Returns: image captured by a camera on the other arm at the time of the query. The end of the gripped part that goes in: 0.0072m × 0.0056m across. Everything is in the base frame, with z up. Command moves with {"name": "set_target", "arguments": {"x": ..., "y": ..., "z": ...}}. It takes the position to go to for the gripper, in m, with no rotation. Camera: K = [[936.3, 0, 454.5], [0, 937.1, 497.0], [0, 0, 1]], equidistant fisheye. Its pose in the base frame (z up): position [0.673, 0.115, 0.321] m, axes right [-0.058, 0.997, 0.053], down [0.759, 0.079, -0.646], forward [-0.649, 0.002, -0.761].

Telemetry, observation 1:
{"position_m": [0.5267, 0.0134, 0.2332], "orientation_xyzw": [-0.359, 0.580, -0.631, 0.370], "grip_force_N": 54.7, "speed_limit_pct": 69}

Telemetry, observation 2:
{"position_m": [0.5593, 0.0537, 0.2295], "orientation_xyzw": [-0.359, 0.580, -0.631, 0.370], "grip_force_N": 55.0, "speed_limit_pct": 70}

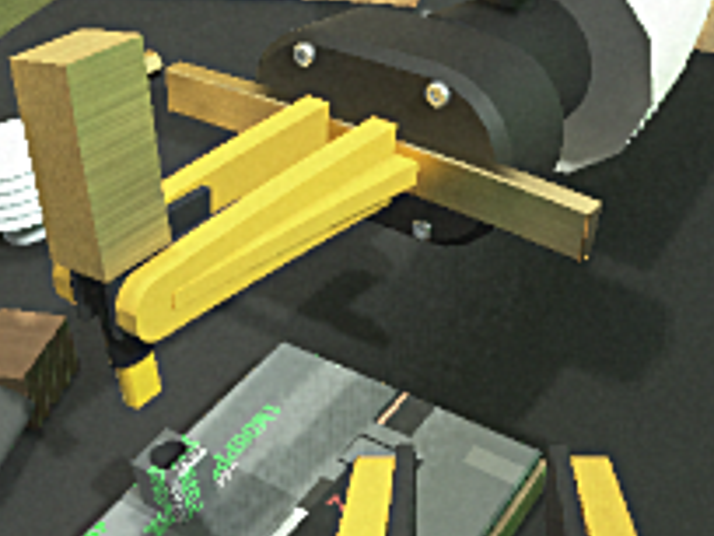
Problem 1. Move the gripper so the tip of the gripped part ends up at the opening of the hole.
{"name": "set_target", "arguments": {"x": 0.5565, "y": 0.0548, "z": 0.2111}}

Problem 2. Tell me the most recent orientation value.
[-0.359, 0.580, -0.631, 0.370]

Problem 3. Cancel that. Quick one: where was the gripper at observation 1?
[0.5267, 0.0134, 0.2332]
